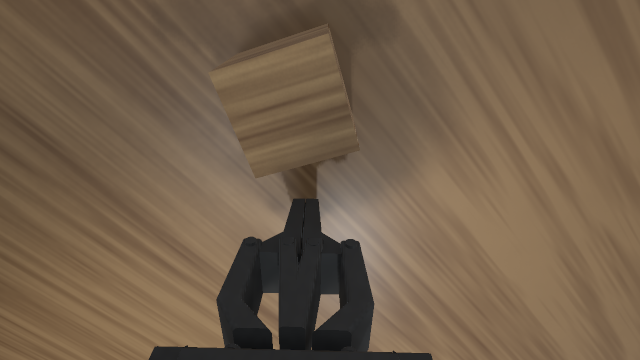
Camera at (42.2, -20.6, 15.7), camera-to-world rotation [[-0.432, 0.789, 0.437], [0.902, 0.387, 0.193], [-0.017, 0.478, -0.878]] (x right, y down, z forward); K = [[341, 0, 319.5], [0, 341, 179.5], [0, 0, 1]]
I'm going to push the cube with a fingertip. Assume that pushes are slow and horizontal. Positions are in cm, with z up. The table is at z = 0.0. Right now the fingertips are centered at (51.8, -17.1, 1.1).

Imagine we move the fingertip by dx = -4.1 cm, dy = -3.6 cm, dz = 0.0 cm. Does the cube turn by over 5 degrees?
Yes.

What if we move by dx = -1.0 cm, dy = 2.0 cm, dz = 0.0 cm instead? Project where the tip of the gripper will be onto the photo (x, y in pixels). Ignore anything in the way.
(348, 216)

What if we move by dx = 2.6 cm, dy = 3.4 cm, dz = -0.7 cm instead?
(340, 263)

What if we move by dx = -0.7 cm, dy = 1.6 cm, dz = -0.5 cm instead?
(338, 213)

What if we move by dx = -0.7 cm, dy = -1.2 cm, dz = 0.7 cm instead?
(288, 206)

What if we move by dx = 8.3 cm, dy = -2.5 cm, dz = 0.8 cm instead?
(207, 314)
